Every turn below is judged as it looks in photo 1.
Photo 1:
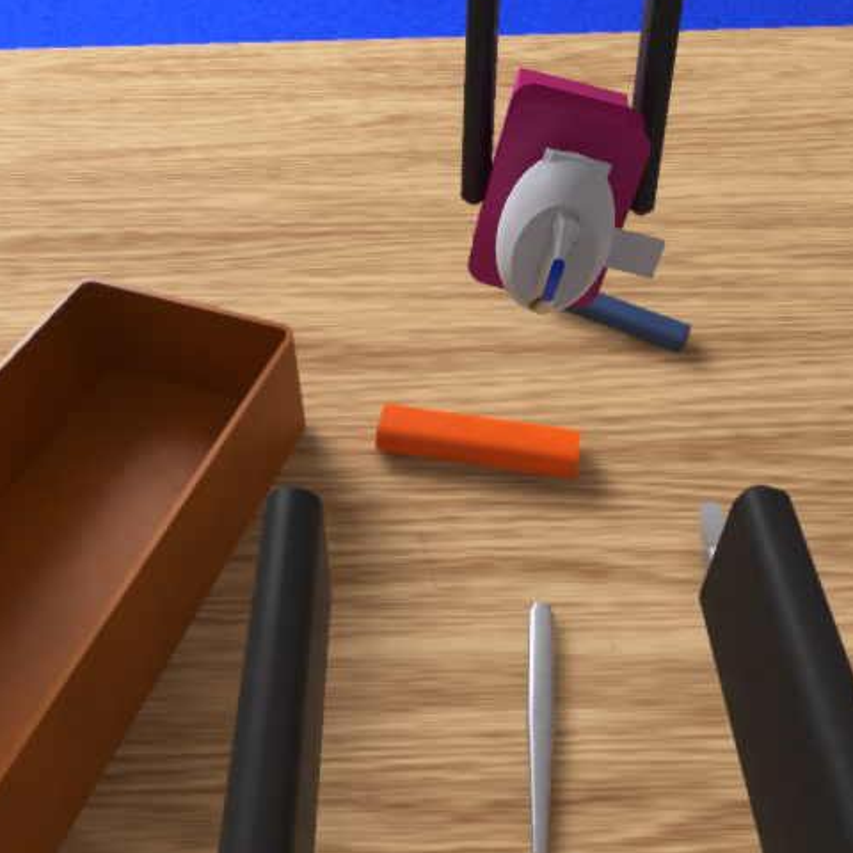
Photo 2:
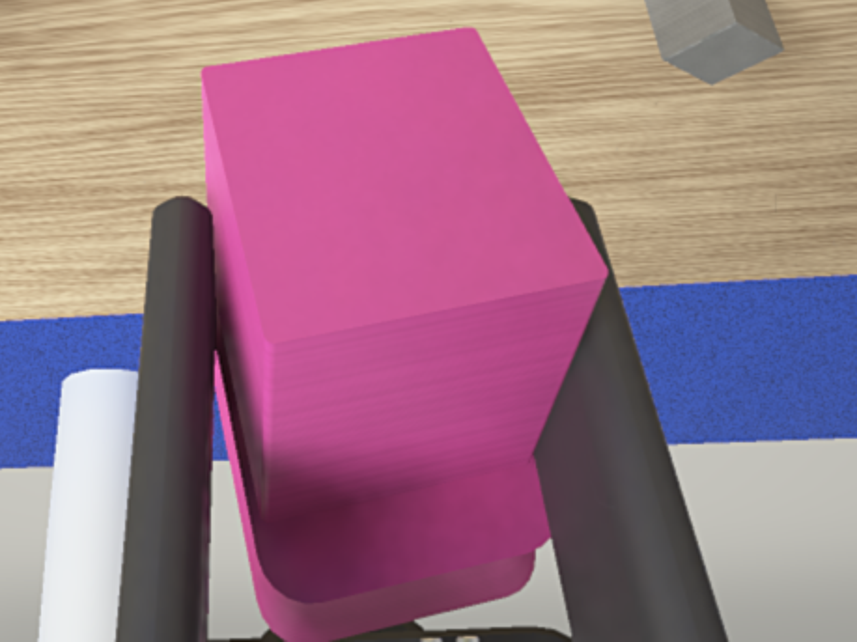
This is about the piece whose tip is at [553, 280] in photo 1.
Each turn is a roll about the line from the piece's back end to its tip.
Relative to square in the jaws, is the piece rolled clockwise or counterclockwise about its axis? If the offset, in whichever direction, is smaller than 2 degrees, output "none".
clockwise
